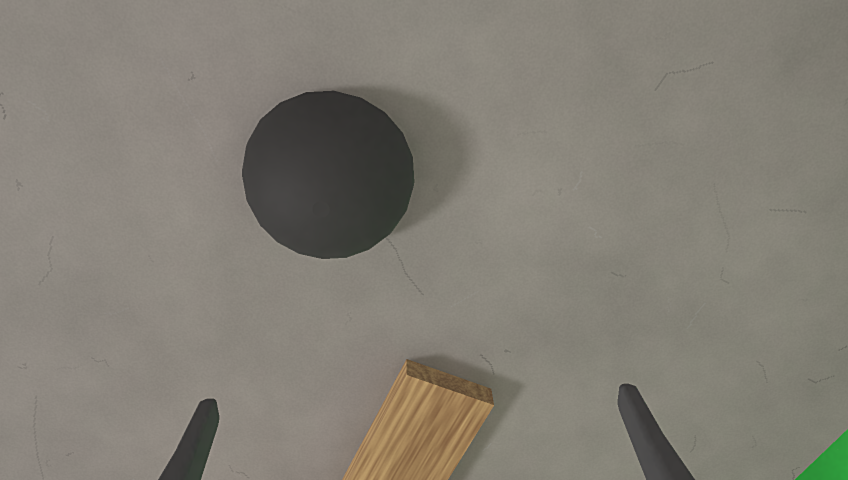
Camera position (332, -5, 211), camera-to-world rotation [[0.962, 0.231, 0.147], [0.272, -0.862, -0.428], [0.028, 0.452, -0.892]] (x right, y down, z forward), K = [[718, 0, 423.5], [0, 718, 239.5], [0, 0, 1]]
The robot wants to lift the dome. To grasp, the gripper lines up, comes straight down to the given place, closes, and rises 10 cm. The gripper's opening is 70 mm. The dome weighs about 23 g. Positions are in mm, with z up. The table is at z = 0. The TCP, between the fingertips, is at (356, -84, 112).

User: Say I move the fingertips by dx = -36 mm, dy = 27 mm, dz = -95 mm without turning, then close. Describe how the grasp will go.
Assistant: The fingers miss it, and close on air.
